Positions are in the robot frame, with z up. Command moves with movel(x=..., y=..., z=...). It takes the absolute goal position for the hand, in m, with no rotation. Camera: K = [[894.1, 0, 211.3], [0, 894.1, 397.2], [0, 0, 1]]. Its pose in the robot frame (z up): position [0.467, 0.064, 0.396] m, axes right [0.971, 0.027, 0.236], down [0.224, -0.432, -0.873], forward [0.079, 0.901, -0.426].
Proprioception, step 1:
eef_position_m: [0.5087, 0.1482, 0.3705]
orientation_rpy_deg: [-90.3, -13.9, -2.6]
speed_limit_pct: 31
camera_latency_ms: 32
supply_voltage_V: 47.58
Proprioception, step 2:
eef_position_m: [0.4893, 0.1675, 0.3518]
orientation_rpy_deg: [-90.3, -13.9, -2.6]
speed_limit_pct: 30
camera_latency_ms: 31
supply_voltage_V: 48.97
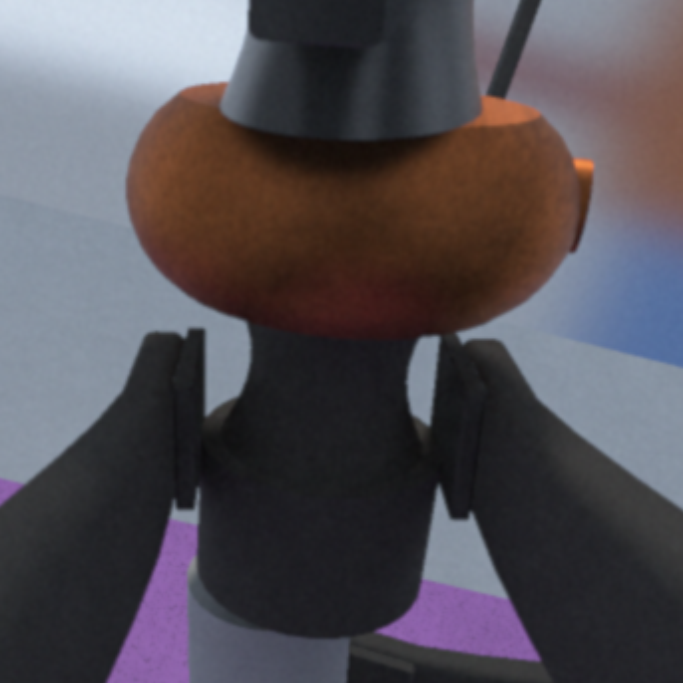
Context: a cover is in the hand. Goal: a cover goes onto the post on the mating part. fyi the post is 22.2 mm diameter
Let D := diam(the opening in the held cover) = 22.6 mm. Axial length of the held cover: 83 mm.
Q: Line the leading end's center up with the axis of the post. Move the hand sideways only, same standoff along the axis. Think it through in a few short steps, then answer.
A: Now at [0.4893, 0.1675, 0.3518]
Move by [-0.0046, 0.0012, -0.0011]
x: 0.4893 - 0.0046 = 0.4847
y: 0.1675 + 0.0012 = 0.1687
z: 0.3518 - 0.0011 = 0.3507
=> movel(x=0.4847, y=0.1687, z=0.3507)
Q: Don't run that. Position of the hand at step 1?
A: [0.5087, 0.1482, 0.3705]
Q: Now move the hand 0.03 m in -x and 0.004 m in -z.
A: movel(x=0.4593, y=0.1675, z=0.3478)
